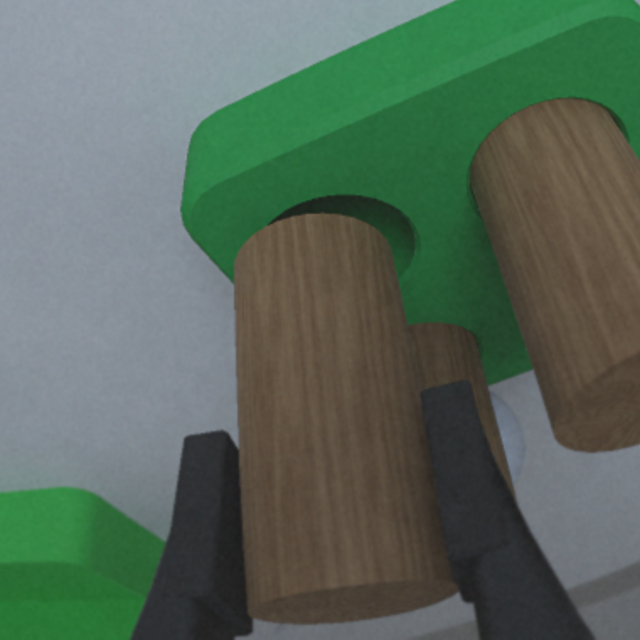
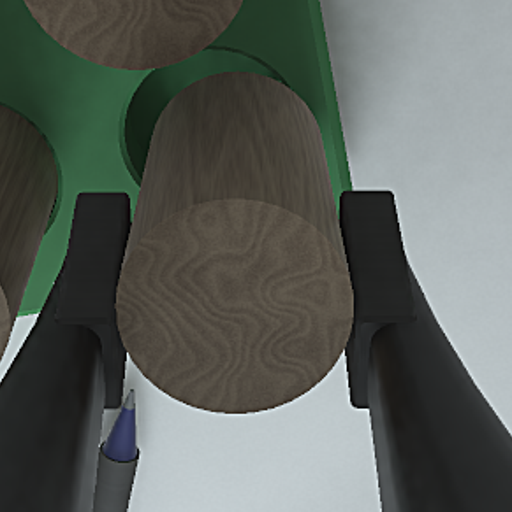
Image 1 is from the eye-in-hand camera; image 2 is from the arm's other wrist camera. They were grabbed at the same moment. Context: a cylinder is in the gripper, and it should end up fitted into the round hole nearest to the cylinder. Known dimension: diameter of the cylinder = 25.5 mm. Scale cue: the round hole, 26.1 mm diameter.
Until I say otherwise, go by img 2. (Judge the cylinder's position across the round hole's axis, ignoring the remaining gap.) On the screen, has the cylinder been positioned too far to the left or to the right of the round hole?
It has been positioned too far to the right.

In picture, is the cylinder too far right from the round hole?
Yes

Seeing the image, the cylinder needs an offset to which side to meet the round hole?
The left

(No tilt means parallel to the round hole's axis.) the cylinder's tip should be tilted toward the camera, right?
yes

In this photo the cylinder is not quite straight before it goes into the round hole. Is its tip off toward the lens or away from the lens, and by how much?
Away from the lens, 3.6°

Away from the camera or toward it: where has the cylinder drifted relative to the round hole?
Away from it

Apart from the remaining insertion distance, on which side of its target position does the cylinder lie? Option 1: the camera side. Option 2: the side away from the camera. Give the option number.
2

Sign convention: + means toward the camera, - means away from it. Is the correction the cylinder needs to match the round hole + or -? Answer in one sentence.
The correction is +.
